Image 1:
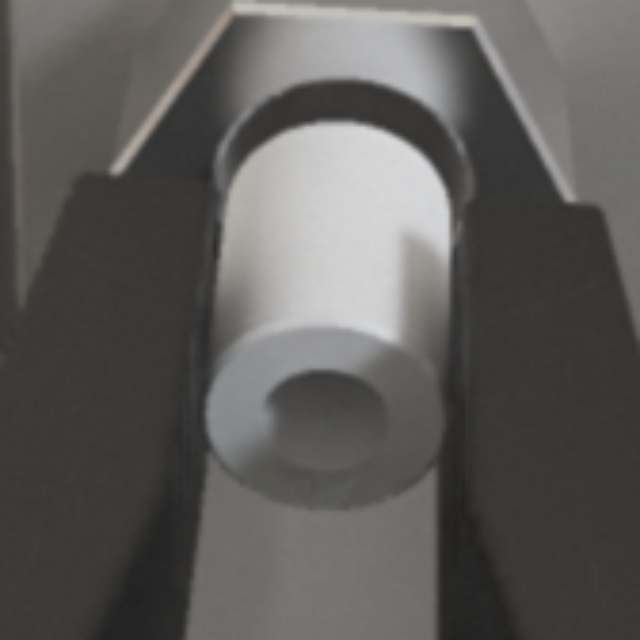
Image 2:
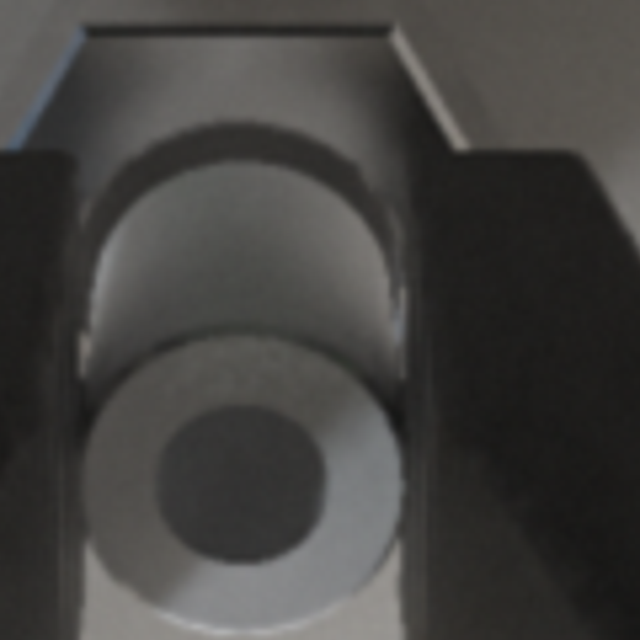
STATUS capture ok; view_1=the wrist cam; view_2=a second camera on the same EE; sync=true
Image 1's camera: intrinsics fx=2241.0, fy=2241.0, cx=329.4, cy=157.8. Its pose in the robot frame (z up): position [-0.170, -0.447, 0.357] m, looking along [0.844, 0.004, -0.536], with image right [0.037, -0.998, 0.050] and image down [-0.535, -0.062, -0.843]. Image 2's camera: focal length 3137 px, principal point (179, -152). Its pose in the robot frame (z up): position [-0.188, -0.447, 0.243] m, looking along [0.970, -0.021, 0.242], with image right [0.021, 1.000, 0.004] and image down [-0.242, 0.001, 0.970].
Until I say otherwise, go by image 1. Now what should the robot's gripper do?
It's lined up and straight, so push it straight in.
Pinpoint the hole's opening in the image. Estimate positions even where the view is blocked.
(342, 190)
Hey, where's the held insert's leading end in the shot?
(337, 217)
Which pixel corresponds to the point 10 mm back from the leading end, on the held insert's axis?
(330, 332)
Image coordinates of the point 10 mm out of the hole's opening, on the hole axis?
(336, 301)
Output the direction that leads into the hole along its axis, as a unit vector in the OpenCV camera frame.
[0.04, -0.54, 0.84]
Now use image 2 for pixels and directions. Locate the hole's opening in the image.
(237, 284)
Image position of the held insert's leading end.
(241, 302)
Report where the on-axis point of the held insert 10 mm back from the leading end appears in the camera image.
(241, 405)
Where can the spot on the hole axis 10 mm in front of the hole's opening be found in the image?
(236, 385)
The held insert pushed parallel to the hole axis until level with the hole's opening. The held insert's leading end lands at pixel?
(242, 280)
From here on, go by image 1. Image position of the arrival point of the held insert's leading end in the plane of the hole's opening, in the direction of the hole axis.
(339, 193)
